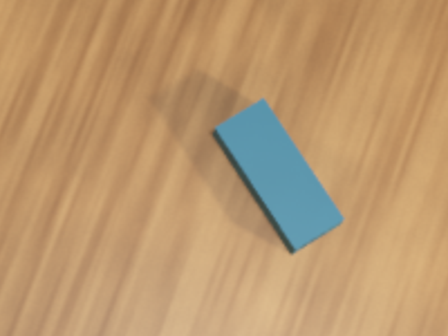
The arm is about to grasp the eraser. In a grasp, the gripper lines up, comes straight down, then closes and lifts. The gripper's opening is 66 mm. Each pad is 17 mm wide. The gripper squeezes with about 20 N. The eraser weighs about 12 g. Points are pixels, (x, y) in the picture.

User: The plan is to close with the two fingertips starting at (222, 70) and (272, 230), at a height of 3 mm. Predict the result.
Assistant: A finger hits the eraser on the way in.
